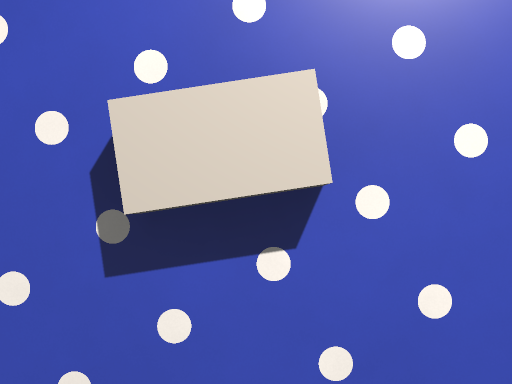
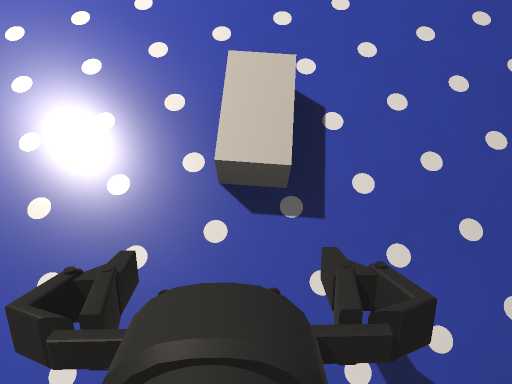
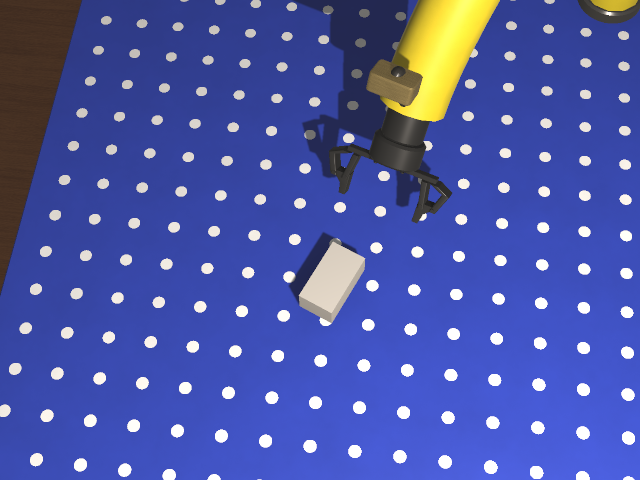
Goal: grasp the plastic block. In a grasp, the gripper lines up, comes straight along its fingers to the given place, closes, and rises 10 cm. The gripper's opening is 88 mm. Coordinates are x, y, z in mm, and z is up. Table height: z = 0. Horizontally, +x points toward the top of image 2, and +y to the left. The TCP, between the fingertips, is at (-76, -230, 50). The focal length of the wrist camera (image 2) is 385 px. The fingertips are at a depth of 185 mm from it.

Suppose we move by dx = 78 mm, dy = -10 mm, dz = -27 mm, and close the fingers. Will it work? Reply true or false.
true

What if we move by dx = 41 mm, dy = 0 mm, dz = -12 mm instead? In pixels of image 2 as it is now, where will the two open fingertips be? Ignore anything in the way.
(152, 196) and (312, 193)
